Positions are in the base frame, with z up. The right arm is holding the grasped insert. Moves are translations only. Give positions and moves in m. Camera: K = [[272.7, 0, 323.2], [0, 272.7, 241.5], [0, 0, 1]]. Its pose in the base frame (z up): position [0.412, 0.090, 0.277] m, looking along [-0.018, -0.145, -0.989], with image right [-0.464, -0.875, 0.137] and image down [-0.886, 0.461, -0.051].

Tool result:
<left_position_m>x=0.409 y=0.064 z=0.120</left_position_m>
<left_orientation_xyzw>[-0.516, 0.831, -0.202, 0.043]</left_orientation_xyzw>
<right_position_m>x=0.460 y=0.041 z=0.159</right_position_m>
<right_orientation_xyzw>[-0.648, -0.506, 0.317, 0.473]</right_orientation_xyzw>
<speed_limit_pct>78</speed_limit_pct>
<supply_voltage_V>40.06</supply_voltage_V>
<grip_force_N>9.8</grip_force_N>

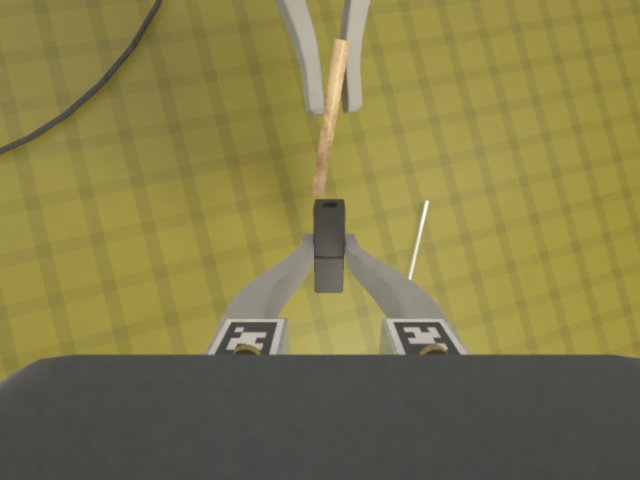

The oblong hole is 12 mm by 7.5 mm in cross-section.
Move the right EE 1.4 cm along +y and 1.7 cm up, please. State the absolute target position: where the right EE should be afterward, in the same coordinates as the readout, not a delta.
x=0.460 y=0.055 z=0.176
